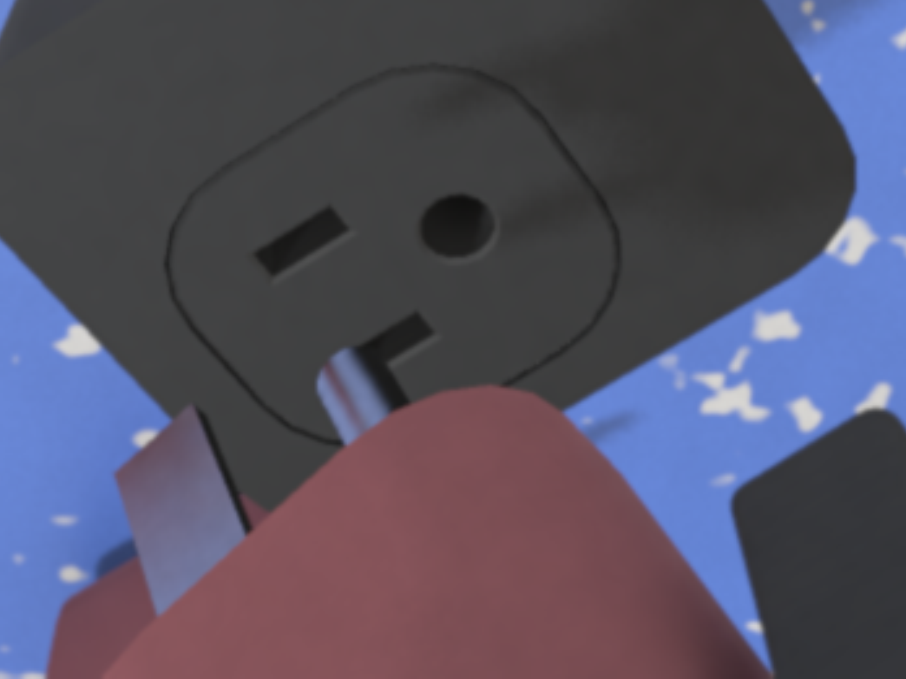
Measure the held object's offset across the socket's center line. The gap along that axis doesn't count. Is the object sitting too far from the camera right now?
No
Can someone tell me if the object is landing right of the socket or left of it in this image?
It's landing left of it.
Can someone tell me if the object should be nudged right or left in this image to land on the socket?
It should be nudged right.
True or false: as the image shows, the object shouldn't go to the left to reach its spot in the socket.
True
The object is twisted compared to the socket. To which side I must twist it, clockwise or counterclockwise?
Clockwise
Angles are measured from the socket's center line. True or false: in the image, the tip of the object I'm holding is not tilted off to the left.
False
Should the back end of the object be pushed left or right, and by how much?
Left, 18°
